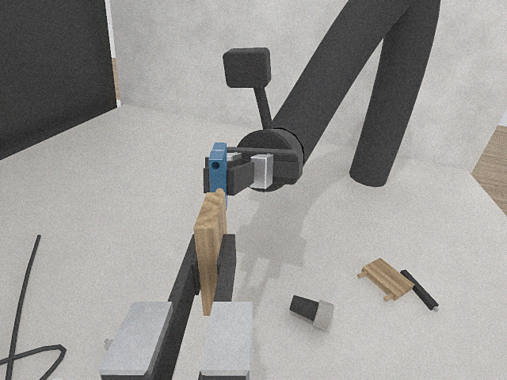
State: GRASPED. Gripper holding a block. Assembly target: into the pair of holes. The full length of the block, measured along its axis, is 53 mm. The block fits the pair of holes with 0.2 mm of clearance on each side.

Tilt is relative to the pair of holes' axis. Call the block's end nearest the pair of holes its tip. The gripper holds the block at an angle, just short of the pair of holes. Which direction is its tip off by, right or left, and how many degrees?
Right, 2 degrees
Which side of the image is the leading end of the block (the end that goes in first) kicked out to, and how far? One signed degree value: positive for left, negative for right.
-2°
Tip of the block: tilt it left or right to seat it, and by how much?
Left by 2°
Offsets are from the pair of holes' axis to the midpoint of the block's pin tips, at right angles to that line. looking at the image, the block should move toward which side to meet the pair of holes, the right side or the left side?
the left side
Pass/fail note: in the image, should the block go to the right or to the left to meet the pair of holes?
To the left
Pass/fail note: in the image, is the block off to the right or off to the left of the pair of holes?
Off to the right
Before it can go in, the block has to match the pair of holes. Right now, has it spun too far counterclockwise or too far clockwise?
counterclockwise
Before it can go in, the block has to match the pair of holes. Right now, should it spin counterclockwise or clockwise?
clockwise
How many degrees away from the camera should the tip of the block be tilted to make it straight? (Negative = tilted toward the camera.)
-3°
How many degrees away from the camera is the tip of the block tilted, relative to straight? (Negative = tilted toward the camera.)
3°
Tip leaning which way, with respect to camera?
Away from the camera.
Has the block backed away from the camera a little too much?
Yes
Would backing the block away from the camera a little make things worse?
Yes
